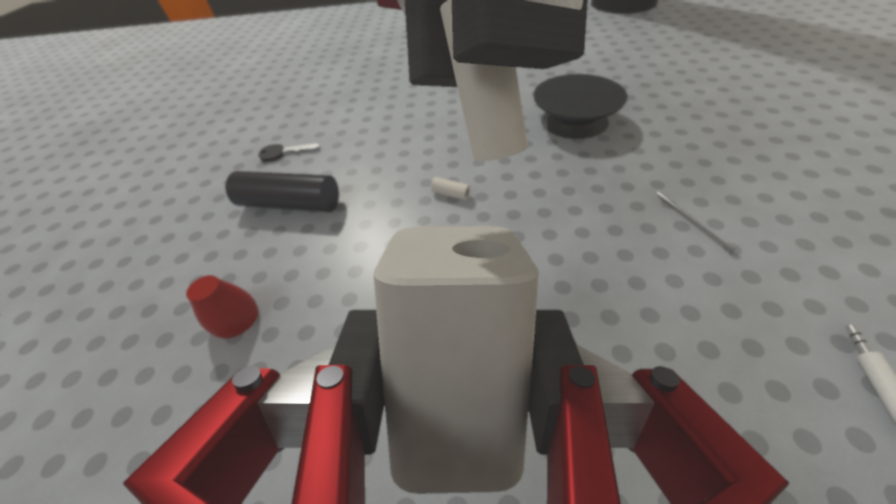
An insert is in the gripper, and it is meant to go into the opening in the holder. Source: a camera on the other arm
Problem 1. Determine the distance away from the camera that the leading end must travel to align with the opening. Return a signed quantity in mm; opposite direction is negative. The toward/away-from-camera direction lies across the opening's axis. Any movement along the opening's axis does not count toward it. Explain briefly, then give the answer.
Leading end at (500, 152), opening at (480, 248)
Gap along the axis ≈ 20.5 mm
Pushed straight in, it lands at (496, 258)
Its miss has a component of 9.5 px closer to the camera
Scale that way ≈ 1.53 px/mm
Offset = 9.5 / 1.53 = 6.2 mm
=> +6.2
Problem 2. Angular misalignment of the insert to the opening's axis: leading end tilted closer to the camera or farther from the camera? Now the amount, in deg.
Farther, 9°
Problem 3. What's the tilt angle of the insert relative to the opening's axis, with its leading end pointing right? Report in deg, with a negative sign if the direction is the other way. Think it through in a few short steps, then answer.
Leading end at (500, 152)
10 mm back along its center line: (489, 94)
If it were straight, that would be at (502, 92)
The difference has a component of 13.0 px left
At about 5.86 px/mm, that's 13.0 / 5.86 = 2.2 mm
Its rear end leans asin(2.2 / 10) = 13° that way, so its leading end points right
=> +13
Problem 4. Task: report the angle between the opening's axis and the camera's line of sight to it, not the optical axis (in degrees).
72°
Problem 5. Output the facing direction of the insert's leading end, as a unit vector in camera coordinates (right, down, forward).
[0.24, 0.87, 0.44]
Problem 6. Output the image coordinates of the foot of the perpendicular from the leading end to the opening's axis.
(482, 150)
